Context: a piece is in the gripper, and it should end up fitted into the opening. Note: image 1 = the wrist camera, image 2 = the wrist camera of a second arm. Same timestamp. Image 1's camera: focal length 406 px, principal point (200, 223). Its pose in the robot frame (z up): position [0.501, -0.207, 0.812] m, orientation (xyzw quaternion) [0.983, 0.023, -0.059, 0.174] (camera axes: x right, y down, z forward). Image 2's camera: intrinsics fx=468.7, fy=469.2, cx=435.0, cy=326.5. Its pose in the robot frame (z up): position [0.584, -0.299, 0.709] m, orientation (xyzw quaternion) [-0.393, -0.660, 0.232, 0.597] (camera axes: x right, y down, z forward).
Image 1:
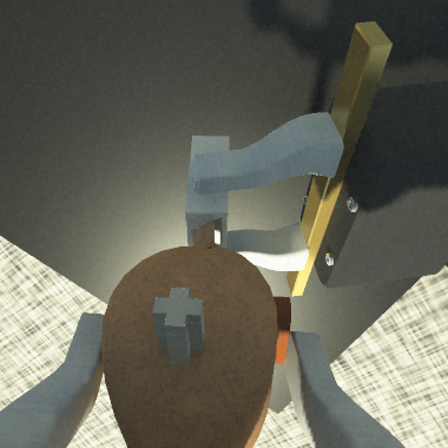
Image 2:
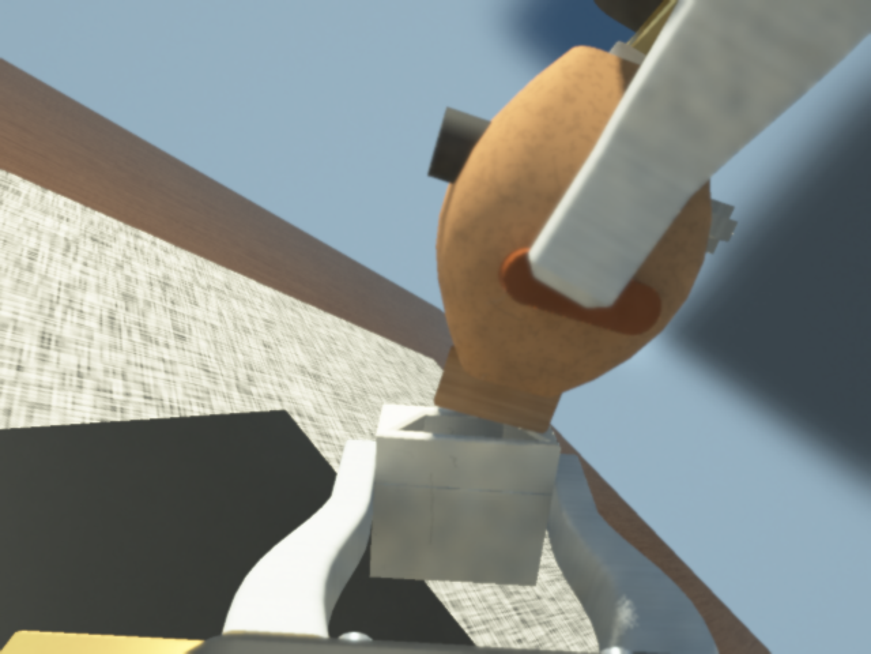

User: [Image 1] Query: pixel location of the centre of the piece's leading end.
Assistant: (206, 246)
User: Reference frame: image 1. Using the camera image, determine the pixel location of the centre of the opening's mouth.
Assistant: (207, 246)
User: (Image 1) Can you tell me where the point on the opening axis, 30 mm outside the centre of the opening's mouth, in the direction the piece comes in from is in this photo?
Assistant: (202, 325)
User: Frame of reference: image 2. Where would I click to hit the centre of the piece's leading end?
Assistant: (487, 414)
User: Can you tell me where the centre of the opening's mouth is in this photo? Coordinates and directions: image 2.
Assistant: (466, 423)
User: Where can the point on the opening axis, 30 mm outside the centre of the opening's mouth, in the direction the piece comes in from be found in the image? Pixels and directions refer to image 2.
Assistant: (481, 291)
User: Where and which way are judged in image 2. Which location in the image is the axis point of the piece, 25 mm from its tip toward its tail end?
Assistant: (526, 308)
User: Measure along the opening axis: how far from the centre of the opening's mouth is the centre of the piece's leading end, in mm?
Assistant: 2.7 mm
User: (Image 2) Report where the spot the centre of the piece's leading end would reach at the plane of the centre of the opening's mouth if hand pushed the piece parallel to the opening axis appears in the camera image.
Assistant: (486, 425)
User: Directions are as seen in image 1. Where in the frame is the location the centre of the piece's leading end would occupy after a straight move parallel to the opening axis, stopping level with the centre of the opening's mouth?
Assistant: (207, 239)
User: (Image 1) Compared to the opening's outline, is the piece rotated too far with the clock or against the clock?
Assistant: against
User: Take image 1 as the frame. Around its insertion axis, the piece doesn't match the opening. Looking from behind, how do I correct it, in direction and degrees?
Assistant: Clockwise by 2°
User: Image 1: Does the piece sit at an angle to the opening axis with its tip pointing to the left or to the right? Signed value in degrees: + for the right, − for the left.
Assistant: +3
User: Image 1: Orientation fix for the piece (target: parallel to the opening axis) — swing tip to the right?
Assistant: no
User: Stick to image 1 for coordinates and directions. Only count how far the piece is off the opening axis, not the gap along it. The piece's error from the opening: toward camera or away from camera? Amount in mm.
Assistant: Toward camera, 4.3 mm.
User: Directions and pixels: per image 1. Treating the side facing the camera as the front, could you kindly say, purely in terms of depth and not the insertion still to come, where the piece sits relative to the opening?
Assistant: In front of it
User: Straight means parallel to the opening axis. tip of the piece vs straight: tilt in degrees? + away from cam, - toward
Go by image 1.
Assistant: +12°
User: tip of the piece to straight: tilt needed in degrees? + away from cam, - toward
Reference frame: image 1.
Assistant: -12°
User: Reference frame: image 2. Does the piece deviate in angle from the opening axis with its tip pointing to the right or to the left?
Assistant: left
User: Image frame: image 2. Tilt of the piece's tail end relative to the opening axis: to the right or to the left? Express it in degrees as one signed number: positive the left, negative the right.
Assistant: -12
